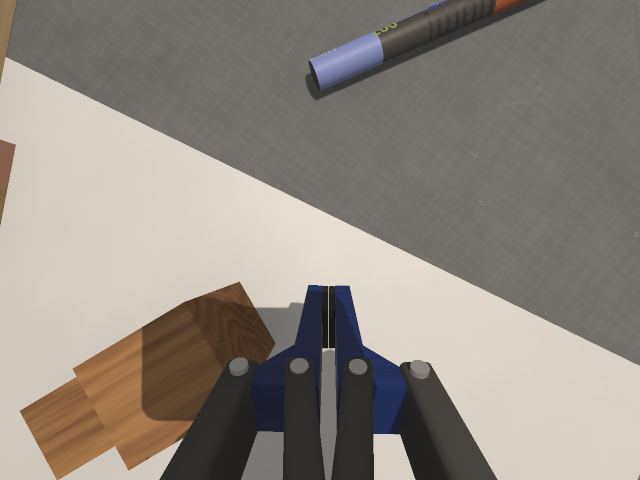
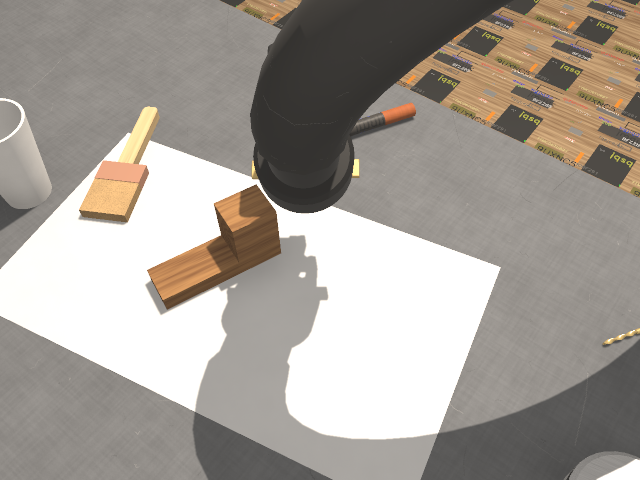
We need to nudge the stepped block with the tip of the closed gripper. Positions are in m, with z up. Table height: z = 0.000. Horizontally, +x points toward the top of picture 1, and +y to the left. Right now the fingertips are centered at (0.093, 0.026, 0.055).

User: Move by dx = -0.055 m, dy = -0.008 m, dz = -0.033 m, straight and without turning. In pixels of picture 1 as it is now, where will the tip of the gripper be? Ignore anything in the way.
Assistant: (345, 408)

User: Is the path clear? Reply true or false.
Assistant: true

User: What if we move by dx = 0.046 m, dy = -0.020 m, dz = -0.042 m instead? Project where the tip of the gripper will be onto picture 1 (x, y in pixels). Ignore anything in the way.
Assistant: (366, 200)

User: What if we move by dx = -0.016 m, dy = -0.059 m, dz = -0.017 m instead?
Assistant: (466, 335)

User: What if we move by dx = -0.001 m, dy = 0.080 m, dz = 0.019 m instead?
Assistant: (82, 316)

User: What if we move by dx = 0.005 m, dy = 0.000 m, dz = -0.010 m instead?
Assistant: (328, 289)

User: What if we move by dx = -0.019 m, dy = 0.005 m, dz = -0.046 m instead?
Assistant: (319, 325)

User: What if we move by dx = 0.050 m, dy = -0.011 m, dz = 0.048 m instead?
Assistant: (377, 122)
